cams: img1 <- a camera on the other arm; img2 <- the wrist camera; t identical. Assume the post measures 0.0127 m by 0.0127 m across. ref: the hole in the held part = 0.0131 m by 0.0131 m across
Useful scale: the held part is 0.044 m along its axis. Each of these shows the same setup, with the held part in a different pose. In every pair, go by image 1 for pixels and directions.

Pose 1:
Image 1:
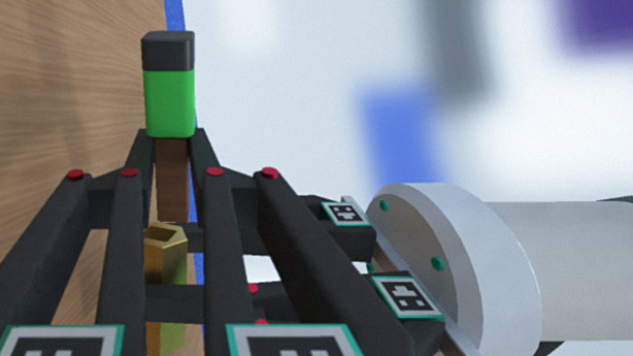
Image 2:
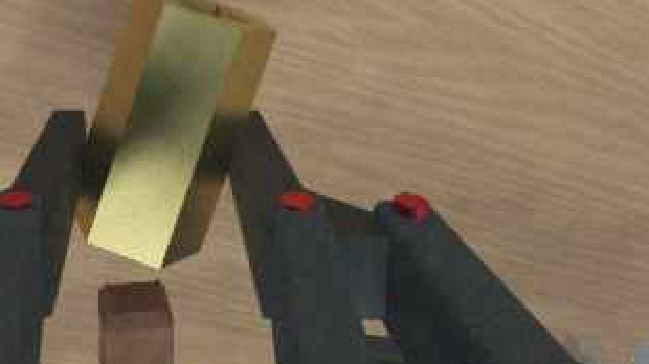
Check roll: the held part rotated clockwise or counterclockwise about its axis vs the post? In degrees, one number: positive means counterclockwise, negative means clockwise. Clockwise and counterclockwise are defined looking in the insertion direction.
15
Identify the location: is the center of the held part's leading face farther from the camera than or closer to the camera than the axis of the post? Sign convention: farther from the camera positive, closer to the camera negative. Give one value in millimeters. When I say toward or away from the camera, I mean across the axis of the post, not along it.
0.7
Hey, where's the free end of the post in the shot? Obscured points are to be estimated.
[174, 215]

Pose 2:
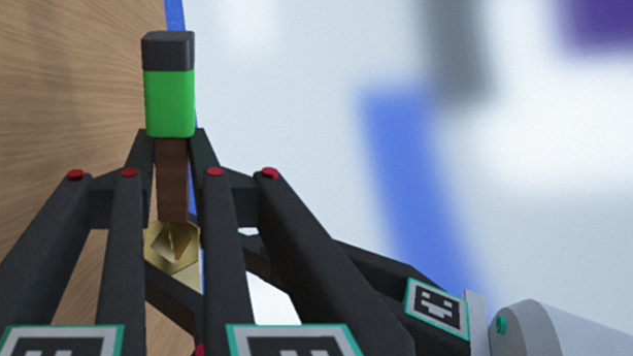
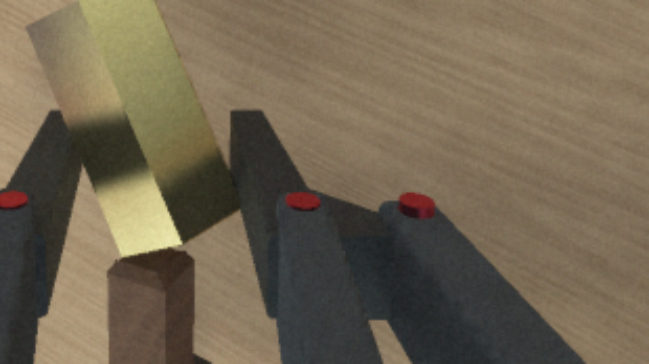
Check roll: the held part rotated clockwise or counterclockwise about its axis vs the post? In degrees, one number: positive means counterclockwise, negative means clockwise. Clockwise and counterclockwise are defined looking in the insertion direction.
29
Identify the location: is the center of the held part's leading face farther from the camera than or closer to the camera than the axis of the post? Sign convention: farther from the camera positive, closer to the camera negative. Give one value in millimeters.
-6.3
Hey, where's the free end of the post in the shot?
[174, 215]

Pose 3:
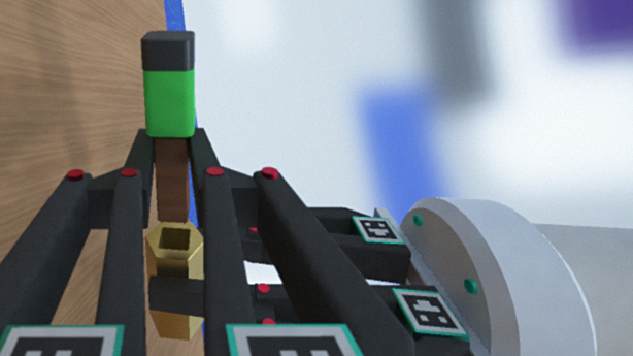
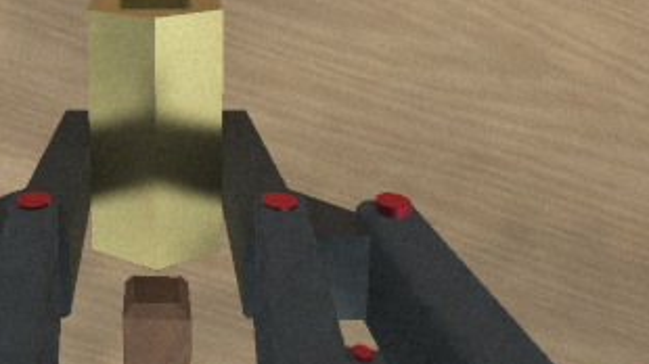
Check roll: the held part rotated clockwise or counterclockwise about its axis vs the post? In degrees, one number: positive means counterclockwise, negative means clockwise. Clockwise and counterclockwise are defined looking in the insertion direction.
0
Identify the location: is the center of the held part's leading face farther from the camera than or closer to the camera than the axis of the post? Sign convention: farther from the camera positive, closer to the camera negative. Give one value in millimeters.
0.0
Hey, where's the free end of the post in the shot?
[174, 215]

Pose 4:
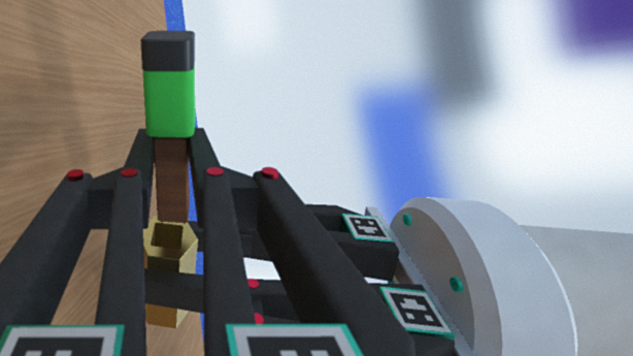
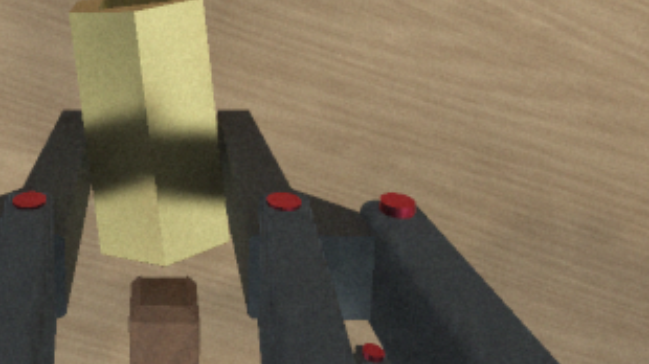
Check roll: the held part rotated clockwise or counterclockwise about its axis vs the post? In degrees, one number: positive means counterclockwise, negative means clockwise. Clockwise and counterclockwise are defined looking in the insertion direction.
0
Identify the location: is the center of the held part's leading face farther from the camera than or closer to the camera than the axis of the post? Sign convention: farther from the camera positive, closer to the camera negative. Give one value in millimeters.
0.2
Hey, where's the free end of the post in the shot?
[174, 215]
